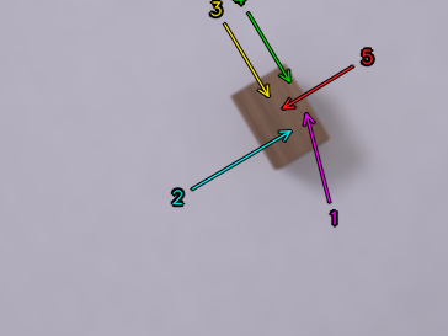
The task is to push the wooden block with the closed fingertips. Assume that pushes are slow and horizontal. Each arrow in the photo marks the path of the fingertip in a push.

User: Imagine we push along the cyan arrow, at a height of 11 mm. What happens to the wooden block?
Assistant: It slides, and turns counterclockwise by about 60° (seen from above).
